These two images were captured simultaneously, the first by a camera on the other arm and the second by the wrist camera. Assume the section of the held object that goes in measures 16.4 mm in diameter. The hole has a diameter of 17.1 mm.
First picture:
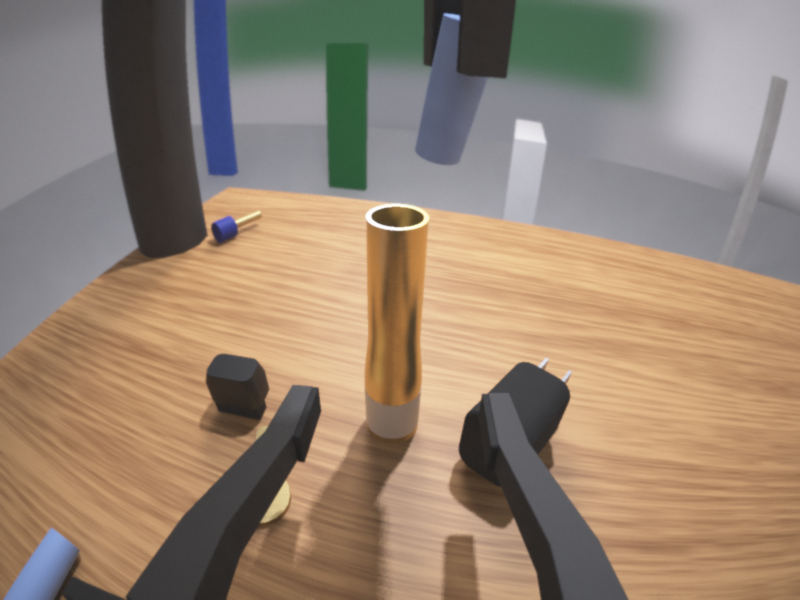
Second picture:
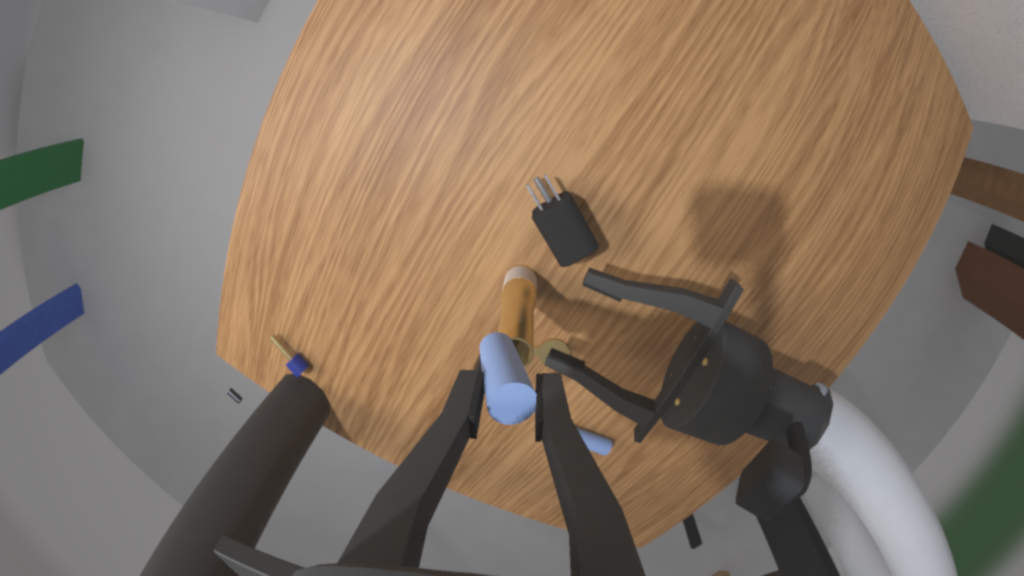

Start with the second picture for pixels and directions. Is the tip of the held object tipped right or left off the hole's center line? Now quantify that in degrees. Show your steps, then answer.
Tip at [496, 347]
30 mm back along its center line: [506, 382]
If it were straight, that would be at [489, 389]
The difference has a component of 15.8 px right
At about 2.69 px/mm, that's 15.8 / 2.69 = 5.9 mm
Its rear end leans asin(5.9 / 30) = 11° that way, so its tip points left
Answer: left, 11°
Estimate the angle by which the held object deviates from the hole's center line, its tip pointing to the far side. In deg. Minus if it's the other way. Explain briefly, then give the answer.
Tip at [496, 347]
30 mm back along its center line: [506, 382]
If it were straight, that would be at [489, 389]
The difference has a component of 7.9 px to the near side
At about 2.08 px/mm, that's 7.9 / 2.08 = 3.8 mm
Its rear end leans asin(3.8 / 30) = 7° that way, so its tip points to the far side
Answer: 7
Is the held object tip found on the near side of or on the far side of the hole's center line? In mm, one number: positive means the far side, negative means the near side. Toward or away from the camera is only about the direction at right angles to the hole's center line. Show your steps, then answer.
The second picture: tip at [496, 347], hole at [514, 354]
The first picture: tip at [437, 154], hole at [397, 216]
Let g be the gap along the axis, d the offset away from the second picture's camera, and s the offset to the right in the second picture
s ≈ -8.7 mm
In the second picture it looks -2.1 mm out along the axis: 0.55 g + 0.84 d + 0.04 s = -2.1
In the first picture it looks 20.8 mm out along the axis: 0.91 g - 0.07 d - 0.4 s = 20.8
Solving: g = 18.0 mm, d = -13.9 mm
Answer: -13.9
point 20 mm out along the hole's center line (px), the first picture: [399, 155]
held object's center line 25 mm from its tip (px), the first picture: [457, 82]
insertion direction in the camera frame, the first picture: [-0.04, 0.82, 0.57]
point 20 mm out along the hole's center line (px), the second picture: [512, 377]
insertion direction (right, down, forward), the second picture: [0.04, -0.39, 0.92]
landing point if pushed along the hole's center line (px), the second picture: [499, 328]
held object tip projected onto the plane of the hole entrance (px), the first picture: [434, 204]
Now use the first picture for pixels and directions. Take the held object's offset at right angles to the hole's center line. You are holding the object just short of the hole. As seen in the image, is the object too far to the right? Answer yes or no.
Yes
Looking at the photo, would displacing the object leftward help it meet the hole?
Yes
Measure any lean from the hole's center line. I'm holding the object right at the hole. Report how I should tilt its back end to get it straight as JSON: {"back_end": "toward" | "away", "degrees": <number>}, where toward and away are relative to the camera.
{"back_end": "away", "degrees": 10}
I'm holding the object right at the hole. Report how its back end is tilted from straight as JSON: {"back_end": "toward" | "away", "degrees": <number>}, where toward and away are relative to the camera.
{"back_end": "toward", "degrees": 10}
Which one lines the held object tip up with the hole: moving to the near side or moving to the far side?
near side
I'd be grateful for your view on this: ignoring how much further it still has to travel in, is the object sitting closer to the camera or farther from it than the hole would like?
farther
